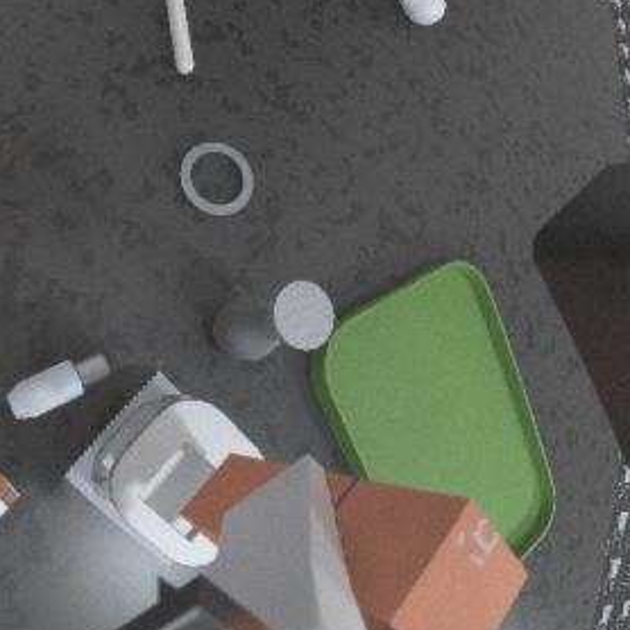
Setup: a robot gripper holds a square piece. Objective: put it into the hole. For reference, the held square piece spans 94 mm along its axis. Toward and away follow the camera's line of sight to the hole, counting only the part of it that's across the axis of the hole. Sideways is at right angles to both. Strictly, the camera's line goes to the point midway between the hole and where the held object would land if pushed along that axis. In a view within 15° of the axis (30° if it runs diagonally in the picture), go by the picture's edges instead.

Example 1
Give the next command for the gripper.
It's lined up and straight, so slide it straight in.
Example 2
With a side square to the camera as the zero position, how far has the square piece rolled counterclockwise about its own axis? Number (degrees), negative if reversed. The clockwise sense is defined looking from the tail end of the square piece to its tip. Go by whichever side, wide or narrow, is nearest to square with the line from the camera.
-18.4
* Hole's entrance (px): (188, 491)
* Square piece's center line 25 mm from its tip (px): (270, 524)
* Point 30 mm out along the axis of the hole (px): (220, 505)
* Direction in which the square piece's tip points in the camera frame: [-0.56, 0.01, 0.83]
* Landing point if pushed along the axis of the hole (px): (189, 490)
